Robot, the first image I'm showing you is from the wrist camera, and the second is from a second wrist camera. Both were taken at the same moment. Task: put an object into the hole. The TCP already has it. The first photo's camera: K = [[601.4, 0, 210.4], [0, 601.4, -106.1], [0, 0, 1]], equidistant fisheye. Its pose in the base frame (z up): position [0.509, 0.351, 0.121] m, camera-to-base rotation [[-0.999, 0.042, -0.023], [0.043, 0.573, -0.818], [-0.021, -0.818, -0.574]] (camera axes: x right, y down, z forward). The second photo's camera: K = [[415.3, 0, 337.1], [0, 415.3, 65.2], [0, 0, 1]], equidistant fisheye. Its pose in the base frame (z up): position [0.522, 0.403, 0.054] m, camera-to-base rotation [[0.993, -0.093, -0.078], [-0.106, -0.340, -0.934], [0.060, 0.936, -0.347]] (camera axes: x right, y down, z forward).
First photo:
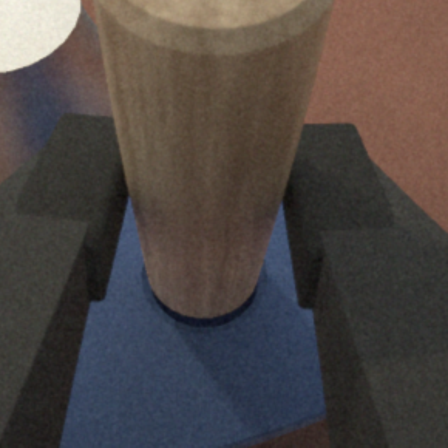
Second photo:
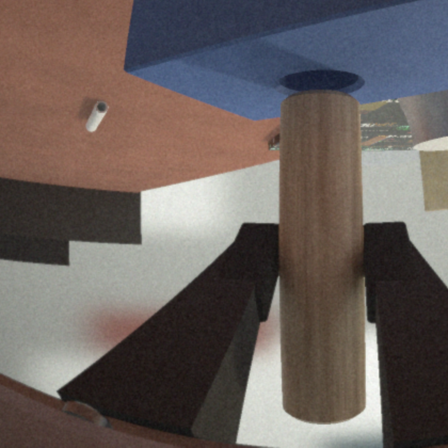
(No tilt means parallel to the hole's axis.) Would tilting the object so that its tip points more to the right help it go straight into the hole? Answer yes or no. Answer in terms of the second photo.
no
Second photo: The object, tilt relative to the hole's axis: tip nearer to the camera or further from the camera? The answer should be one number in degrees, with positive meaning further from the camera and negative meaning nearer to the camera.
1
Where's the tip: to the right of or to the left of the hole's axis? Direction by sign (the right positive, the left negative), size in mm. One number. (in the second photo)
0.1
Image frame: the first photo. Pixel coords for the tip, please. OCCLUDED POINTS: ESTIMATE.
(202, 268)
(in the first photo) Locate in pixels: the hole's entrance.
(204, 275)
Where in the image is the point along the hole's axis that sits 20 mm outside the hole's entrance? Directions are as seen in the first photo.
(199, 227)
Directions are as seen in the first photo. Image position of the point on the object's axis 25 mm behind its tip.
(205, 205)
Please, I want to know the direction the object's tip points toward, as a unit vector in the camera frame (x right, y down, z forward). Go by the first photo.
[-0.02, 0.80, 0.60]
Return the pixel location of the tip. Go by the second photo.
(320, 100)
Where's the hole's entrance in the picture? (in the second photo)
(319, 85)
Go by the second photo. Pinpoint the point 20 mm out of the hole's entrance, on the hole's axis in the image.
(323, 179)
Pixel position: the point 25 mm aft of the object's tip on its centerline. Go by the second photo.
(321, 220)
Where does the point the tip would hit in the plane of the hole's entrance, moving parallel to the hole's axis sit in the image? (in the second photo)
(319, 85)
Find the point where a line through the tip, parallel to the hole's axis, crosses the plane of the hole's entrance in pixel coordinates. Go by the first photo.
(203, 275)
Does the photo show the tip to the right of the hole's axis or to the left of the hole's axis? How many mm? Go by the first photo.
0.1 mm left
